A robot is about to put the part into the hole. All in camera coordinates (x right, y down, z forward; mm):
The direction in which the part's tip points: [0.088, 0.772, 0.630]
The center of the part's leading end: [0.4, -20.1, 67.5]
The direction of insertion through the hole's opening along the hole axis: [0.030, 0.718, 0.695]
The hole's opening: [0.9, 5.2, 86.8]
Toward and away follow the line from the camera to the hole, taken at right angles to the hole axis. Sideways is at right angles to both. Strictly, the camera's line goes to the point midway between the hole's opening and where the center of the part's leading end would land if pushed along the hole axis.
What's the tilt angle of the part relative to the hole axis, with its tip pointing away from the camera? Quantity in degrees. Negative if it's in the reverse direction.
-5

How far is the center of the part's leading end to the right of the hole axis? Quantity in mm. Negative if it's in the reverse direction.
+1

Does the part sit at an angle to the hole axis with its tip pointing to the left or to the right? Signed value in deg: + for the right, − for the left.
+3

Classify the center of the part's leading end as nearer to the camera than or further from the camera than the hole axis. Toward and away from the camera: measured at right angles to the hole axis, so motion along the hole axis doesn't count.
further
